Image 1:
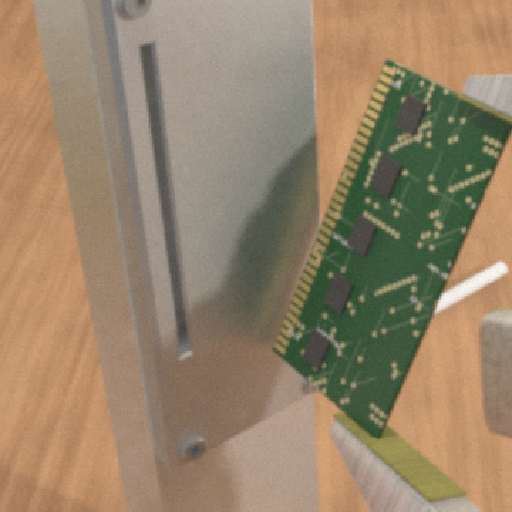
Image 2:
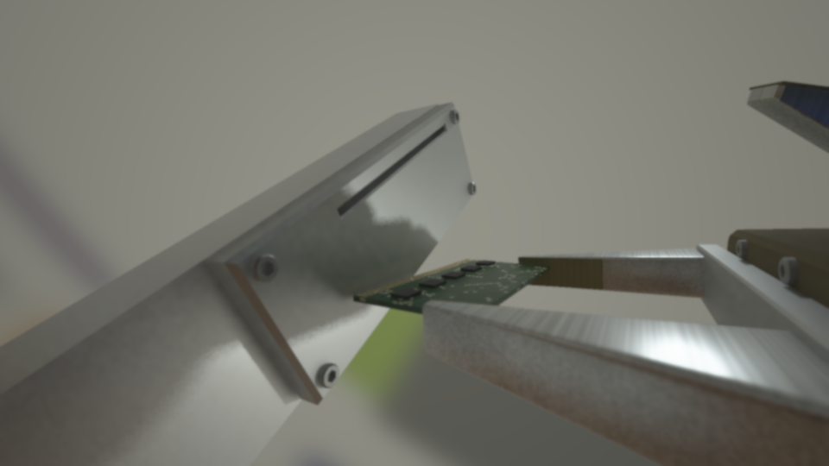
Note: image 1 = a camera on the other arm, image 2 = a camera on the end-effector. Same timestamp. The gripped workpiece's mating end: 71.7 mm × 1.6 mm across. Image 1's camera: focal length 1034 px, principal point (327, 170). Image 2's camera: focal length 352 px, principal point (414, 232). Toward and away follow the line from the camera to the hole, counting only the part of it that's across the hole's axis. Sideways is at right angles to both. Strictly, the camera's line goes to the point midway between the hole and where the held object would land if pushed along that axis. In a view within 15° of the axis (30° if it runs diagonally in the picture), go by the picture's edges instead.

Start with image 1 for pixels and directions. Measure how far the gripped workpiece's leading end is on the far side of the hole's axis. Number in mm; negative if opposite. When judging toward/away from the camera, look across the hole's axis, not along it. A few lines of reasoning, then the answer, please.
Image 1: leading end at (329, 209), hole at (168, 214)
Image 2: leading end at (422, 275), hole at (404, 161)
Let g be the gap along the axis, d the offset away from image 1's camera, and s the offset downward in image 1
s ≈ -20.7 mm
In image 1 it looks 26.4 mm out along the axis: 0.66 g + 0.75 d + 0.06 s = 26.4
In image 2 it looks 0.9 mm out along the axis: 0.83 g - 0.3 d - 0.47 s = 0.9
Solving: g = 2.0 mm, d = 35.1 mm
Final answer: 35.1

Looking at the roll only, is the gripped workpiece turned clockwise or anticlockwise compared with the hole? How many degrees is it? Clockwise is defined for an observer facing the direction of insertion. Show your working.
Across its leading end, its midline runs from (276, 343) to (385, 65)
Matched to the hole, that would run from (330, 327) to (327, 70)
So it's rolled about 28° clockwise
Final answer: Clockwise, 28 degrees

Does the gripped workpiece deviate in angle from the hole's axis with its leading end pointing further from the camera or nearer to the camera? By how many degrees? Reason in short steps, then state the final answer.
If it were straight, the gripped workpiece would be seen about 48° from end-on
It's seen about 50° from end-on
Its rear end leans 50 - 48 = 2° further from the camera, so its leading end points nearer to the camera
Final answer: Nearer, 2 degrees
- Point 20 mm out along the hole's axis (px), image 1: (224, 260)
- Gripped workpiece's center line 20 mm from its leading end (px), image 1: (389, 250)
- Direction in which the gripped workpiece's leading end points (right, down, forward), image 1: [-0.63, -0.41, 0.66]
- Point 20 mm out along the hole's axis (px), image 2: (457, 154)
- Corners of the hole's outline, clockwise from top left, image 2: (340, 208), (444, 125), (445, 131), (343, 215)
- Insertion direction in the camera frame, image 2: [-0.84, 0.00, 0.54]
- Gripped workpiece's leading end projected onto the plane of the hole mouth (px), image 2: (417, 275)
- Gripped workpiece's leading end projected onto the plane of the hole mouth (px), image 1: (323, 205)
